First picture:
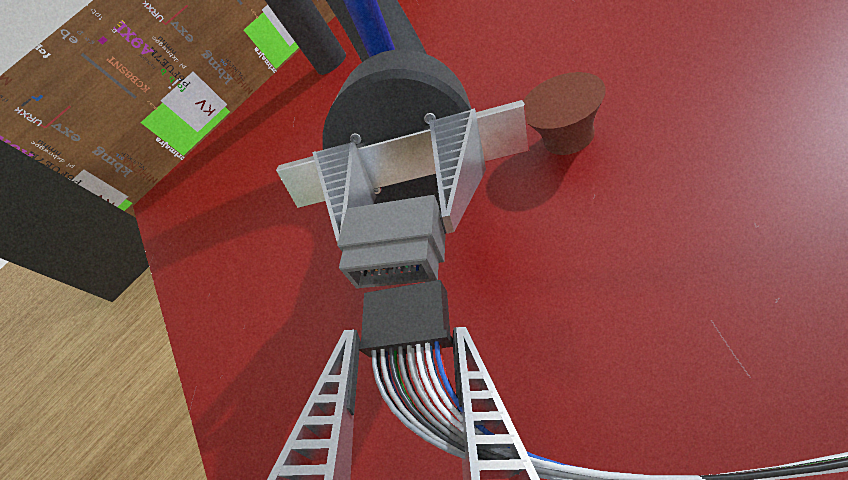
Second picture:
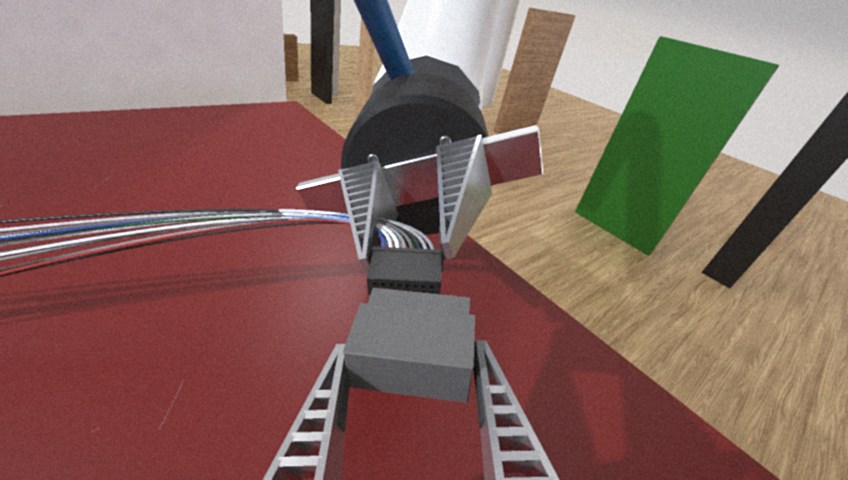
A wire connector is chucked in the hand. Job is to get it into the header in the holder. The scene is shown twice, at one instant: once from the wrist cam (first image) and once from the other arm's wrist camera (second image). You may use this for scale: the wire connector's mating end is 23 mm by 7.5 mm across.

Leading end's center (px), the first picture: [405, 291]
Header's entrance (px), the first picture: [388, 275]
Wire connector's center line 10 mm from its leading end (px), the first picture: [405, 324]
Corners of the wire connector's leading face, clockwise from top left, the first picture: [364, 292], [440, 279], [447, 290], [374, 302]
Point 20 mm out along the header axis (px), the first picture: [379, 337]
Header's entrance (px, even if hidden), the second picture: [420, 306]
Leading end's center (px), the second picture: [403, 289]
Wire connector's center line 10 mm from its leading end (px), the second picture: [406, 269]
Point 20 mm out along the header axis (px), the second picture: [429, 262]
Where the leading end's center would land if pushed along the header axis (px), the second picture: [399, 303]
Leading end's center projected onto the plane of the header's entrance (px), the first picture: [407, 273]

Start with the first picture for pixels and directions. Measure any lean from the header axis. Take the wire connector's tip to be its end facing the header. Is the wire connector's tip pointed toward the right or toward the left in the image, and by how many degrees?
Toward the left, 6°

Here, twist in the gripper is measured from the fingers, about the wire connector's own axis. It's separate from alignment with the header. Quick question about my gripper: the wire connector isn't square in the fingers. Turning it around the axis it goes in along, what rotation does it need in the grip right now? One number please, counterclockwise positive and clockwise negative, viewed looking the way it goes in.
-17°

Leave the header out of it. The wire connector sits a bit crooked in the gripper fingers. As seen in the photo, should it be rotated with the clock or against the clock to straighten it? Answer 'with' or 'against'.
with

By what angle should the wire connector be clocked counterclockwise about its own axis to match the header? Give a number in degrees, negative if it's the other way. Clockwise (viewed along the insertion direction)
-1

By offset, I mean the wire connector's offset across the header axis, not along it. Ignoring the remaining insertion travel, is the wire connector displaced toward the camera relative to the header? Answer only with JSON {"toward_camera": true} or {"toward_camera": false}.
{"toward_camera": true}

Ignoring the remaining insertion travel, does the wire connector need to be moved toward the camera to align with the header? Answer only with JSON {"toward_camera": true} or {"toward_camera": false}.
{"toward_camera": false}

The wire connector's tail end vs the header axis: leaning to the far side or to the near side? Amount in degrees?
2° to the far side

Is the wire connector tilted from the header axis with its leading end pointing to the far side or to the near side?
Near side

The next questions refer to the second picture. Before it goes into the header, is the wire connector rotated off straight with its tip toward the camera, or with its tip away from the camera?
It's rotated with its tip toward the camera.

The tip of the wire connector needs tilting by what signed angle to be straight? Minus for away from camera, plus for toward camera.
-5°
